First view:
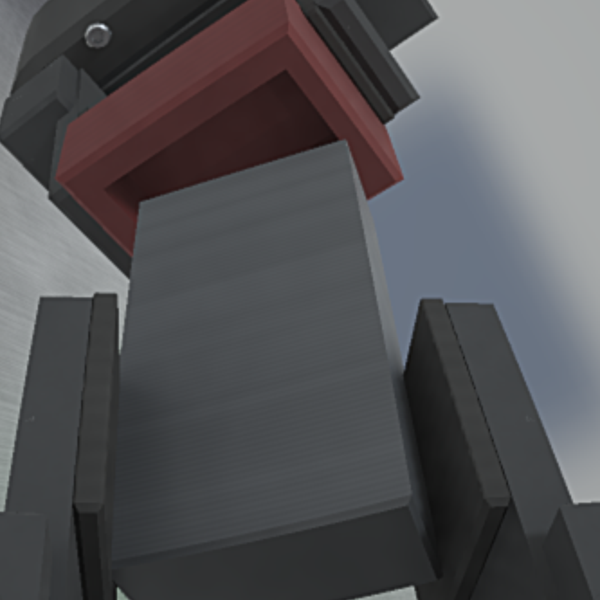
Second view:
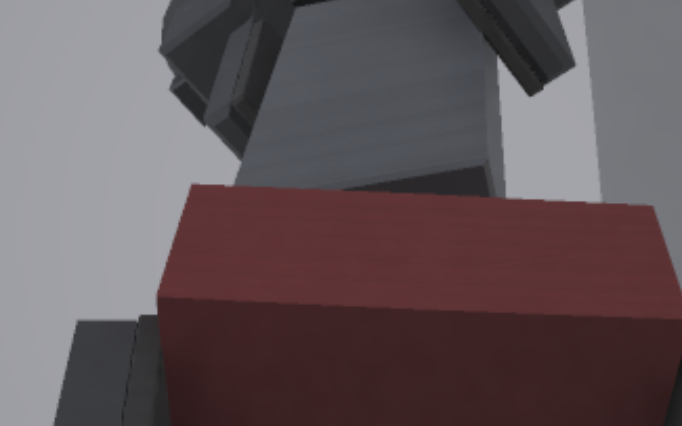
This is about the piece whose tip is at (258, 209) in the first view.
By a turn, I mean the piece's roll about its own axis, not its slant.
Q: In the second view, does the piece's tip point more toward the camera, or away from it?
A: Toward
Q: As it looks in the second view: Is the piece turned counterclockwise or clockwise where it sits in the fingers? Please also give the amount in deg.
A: 24 degrees clockwise
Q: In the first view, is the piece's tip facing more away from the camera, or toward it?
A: Away
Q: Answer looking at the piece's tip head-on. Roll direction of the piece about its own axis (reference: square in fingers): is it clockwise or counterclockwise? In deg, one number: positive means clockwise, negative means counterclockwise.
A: 24
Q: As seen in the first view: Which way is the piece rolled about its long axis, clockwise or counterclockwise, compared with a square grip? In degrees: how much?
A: 24 degrees counterclockwise
